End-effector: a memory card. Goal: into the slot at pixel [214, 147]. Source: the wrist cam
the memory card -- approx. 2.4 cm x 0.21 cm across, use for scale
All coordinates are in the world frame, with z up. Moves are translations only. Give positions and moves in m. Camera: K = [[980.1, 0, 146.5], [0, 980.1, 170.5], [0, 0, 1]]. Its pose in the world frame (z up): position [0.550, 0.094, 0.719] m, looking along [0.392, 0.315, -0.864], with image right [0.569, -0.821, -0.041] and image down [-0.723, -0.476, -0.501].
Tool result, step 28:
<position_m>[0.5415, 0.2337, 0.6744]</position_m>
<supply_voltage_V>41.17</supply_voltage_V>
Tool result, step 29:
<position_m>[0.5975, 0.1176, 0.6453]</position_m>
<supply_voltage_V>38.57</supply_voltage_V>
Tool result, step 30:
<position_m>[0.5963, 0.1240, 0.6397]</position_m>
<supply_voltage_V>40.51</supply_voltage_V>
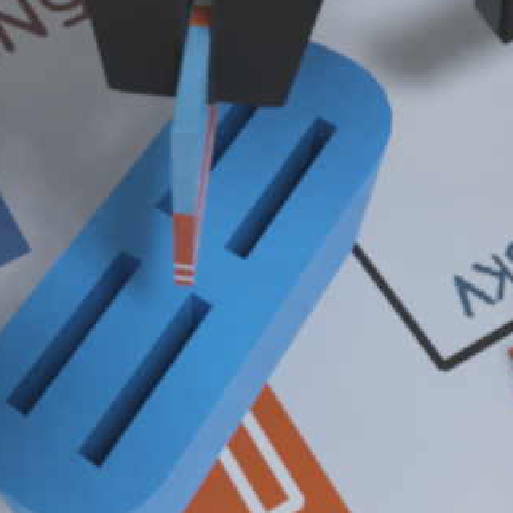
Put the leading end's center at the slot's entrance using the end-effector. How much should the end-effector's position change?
[0.0162, 0.0075, -0.0183]
